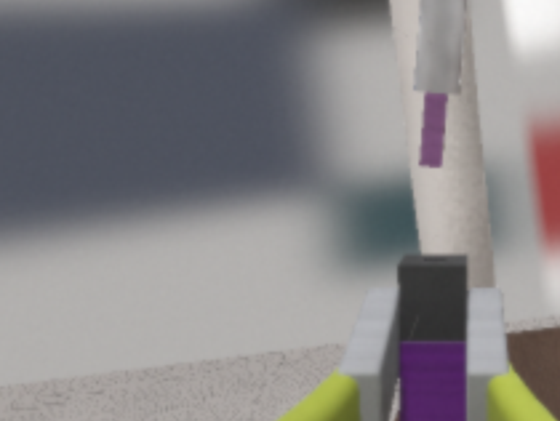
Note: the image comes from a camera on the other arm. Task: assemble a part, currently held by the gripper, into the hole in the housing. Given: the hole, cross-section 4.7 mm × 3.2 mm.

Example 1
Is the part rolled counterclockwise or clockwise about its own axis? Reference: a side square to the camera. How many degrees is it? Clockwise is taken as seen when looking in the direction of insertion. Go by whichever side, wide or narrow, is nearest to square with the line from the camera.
Can't tell exactly from this view: probably between 36 degrees clockwise and 21 degrees counterclockwise. A closer look or another angle would help.

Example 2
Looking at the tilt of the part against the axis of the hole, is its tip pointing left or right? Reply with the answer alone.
left

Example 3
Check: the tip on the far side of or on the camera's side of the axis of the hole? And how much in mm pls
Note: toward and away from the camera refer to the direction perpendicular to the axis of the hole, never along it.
Can't tell exactly from this view: somewhere between 9.0 mm to the camera's side and 4.0 mm to the far side. A closer look or another angle would help.

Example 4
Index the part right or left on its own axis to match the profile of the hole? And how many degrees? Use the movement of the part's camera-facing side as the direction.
Can't tell exactly from this view: somewhere between 44 degrees left and 12 degrees right. A closer look or another angle would help.

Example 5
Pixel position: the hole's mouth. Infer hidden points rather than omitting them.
[434, 259]

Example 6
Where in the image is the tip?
[430, 166]

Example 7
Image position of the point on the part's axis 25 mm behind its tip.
[441, 29]

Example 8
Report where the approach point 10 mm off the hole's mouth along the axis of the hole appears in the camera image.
[434, 208]

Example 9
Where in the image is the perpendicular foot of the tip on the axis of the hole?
[434, 165]

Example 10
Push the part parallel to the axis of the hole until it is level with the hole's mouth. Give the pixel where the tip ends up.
[431, 264]

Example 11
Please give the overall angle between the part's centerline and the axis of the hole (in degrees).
7 degrees
